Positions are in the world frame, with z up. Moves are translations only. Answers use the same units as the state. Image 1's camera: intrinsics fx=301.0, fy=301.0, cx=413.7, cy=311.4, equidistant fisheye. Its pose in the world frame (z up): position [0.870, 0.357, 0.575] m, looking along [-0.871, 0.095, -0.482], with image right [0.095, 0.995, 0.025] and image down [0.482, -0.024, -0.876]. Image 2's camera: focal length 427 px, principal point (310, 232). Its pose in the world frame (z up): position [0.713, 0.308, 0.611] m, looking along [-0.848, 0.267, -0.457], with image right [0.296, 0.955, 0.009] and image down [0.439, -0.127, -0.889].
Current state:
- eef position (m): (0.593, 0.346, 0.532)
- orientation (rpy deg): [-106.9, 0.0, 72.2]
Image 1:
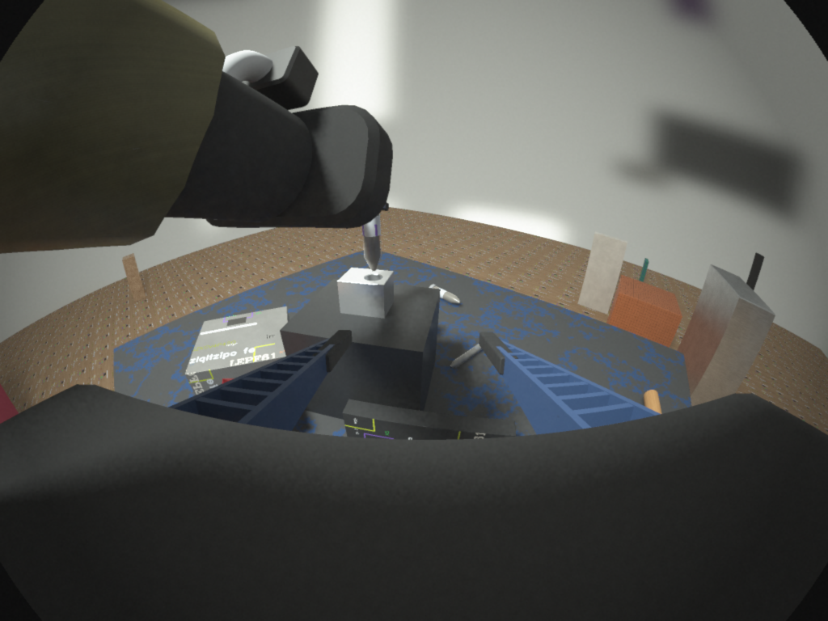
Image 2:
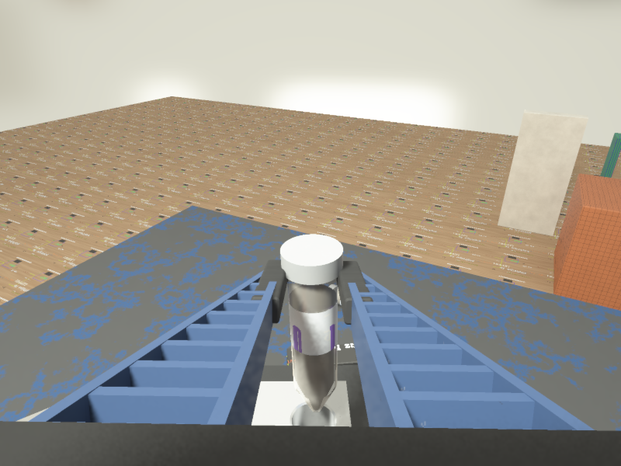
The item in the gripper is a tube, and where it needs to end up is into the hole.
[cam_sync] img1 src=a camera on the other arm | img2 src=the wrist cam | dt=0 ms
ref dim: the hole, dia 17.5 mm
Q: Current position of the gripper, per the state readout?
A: (0.593, 0.346, 0.532)
